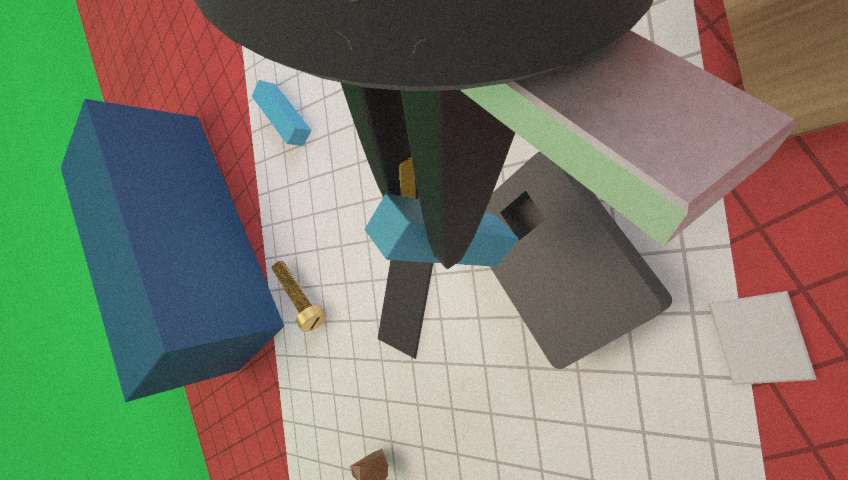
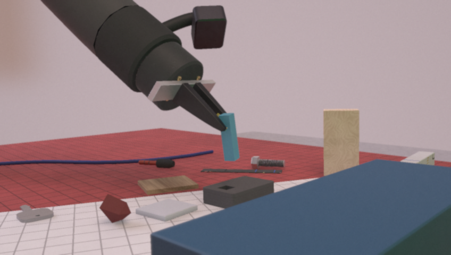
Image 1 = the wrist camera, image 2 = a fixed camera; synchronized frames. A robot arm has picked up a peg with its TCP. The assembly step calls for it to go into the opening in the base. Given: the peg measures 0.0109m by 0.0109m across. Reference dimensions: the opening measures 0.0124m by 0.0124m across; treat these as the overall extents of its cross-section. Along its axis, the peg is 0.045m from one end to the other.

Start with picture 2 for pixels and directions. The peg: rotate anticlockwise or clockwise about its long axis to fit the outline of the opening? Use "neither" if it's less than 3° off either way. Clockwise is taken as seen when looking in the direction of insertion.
clockwise
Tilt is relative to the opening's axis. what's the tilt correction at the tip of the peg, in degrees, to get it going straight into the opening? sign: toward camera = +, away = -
+6°
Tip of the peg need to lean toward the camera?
Yes
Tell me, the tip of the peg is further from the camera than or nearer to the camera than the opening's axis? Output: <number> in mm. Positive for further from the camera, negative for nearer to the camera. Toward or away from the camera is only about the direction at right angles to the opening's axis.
6
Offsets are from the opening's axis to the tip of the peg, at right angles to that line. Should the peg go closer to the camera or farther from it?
Closer
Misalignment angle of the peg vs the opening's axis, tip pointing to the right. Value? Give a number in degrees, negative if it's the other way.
6
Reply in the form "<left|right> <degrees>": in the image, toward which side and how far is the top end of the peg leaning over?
left 6
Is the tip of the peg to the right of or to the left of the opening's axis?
right
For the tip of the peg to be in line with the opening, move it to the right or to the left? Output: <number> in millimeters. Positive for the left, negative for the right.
6
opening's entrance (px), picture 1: (522, 215)
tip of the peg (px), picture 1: (496, 240)
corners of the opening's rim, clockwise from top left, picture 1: (499, 212), (525, 190), (545, 219), (518, 240)
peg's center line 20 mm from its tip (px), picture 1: (453, 235)
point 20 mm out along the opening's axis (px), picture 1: (492, 216)
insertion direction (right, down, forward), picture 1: [0.62, -0.04, 0.78]
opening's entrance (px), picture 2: (226, 187)
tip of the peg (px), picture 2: (232, 159)
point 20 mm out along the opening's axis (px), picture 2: (225, 167)
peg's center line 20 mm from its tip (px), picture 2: (229, 139)
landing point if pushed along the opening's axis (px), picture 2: (232, 185)
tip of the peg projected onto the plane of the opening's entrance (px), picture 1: (535, 237)
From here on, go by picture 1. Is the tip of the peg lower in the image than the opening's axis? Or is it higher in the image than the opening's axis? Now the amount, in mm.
lower, 8 mm
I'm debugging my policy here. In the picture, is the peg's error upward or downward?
Downward
